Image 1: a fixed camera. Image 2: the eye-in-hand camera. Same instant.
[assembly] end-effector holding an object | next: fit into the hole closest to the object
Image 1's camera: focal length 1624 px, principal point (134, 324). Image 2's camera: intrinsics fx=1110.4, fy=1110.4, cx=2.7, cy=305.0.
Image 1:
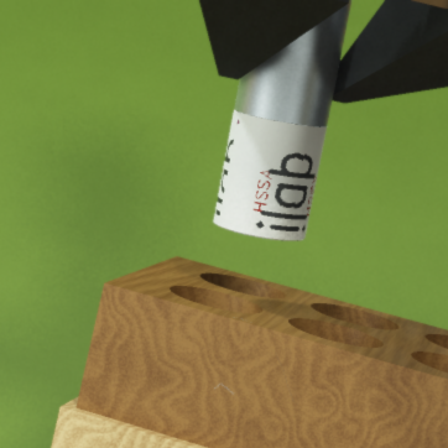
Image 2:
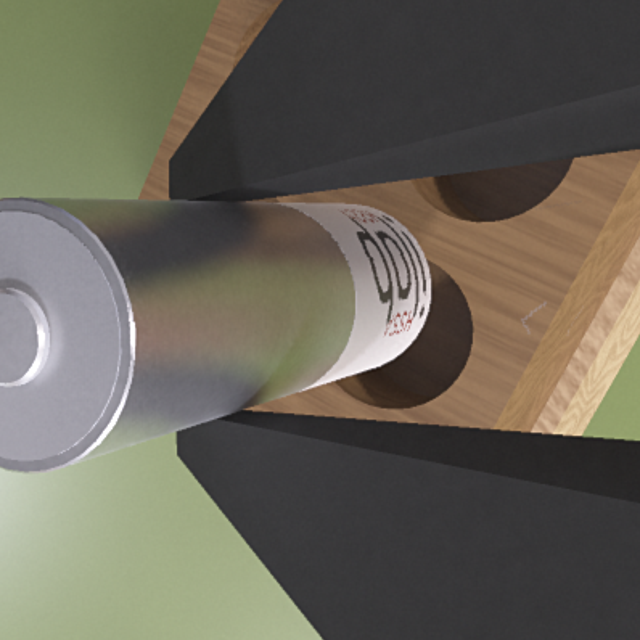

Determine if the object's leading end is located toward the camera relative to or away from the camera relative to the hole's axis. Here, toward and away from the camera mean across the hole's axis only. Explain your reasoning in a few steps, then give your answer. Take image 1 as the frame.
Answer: Image 1: tip at (258, 230), hole at (216, 299)
Image 2: tip at (346, 287), hole at (390, 330)
Let g be the gap along the axis, d the offset away from image 1's camera, and s the offset to the right in image 1
s ≈ 5.7 mm
In image 1 it looks 17.3 mm out along the axis: 0.98 g + 0.17 d = 17.3
In image 2 it looks 4.7 mm out along the axis: 0.32 g + 0.88 d - 0.35 s = 4.7
Solving: g = 17.4 mm, d = 1.3 mm
Answer: Away

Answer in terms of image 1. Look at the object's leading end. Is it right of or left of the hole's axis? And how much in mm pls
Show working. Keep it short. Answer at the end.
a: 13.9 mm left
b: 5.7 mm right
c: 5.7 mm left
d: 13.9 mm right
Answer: Tip at (258, 230), hole at (216, 299)
Gap along the axis ≈ 17.3 mm
Pushed straight in, it lands at (240, 304)
Its miss has a component of 25.1 px right
Scale that way ≈ 4.4 px/mm
Offset = 25.1 / 4.4 = 5.7 mm
Answer: b

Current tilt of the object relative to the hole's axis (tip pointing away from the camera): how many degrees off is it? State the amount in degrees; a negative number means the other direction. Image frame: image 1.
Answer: 1

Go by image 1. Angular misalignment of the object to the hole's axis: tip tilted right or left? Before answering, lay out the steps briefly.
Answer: Tip at (258, 230)
30 mm back along its center line: (284, 99)
If it were straight, that would be at (290, 100)
The difference has a component of 6.9 px left
At about 4.51 px/mm, that's 6.9 / 4.51 = 1.5 mm
Its tail end leans asin(1.5 / 30) = 3° that way, so its tip points right
Answer: Right

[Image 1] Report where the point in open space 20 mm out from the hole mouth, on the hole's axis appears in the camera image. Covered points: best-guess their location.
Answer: (236, 214)

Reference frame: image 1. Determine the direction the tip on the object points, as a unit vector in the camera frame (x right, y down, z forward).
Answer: [-0.17, 0.96, 0.21]

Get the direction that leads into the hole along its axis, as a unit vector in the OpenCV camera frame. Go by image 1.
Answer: [-0.22, 0.95, 0.20]

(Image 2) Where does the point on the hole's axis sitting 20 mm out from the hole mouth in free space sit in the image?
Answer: (336, 335)

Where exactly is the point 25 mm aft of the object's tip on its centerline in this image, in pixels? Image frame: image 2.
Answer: (262, 300)

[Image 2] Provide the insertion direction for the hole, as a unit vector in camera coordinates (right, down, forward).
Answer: [0.61, -0.01, 0.79]

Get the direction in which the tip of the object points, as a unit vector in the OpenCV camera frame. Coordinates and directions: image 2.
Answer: [0.61, -0.07, 0.79]

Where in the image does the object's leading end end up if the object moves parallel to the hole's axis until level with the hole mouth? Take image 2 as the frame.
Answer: (392, 288)

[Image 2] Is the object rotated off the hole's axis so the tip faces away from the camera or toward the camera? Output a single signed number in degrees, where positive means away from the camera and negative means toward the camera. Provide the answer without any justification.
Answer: 0
